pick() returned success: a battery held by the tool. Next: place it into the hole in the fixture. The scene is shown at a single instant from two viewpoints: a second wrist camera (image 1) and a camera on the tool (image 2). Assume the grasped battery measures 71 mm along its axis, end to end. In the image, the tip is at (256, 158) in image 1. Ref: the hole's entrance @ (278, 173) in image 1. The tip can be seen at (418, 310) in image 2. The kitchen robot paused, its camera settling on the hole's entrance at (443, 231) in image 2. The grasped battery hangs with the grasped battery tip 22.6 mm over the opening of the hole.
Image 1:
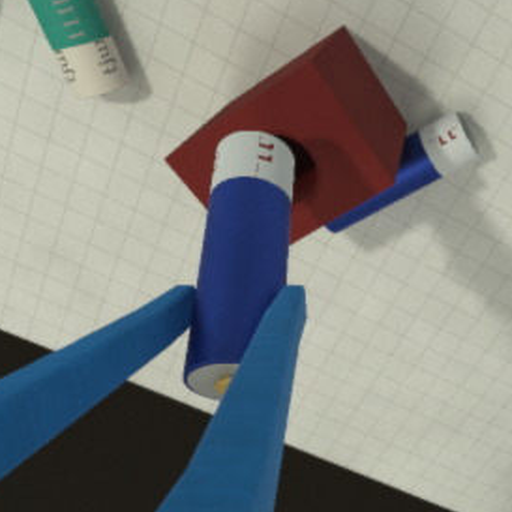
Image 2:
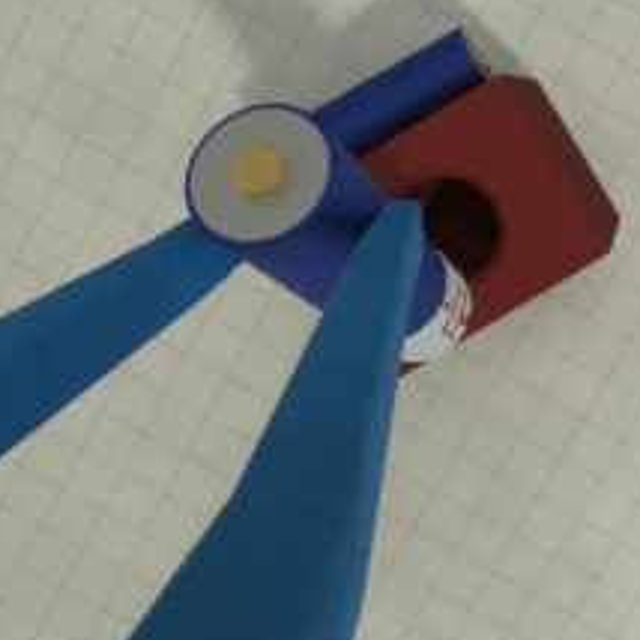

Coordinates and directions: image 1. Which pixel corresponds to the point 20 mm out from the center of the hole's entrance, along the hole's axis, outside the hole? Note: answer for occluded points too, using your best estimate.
(262, 196)

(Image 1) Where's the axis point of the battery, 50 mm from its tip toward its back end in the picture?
(240, 308)

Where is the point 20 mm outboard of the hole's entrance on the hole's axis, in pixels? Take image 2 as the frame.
(422, 244)

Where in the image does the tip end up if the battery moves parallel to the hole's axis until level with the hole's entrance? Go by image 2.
(442, 289)

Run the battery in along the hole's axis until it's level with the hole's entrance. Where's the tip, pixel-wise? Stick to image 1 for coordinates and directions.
(274, 134)

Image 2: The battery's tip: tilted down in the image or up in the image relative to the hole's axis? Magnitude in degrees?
Down, 26 deg

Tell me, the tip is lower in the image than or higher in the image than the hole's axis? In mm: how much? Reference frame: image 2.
Lower, 13 mm

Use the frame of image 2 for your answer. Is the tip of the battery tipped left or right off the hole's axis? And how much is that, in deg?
Right, 5 deg

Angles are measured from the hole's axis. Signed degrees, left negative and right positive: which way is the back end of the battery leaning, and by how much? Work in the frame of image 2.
-5°

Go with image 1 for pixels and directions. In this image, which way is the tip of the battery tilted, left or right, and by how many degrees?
Left, 5 degrees

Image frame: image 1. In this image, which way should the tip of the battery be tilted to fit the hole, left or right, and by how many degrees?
Right, 5 degrees

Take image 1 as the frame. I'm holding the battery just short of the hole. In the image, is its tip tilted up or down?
Up

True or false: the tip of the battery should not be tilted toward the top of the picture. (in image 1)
True
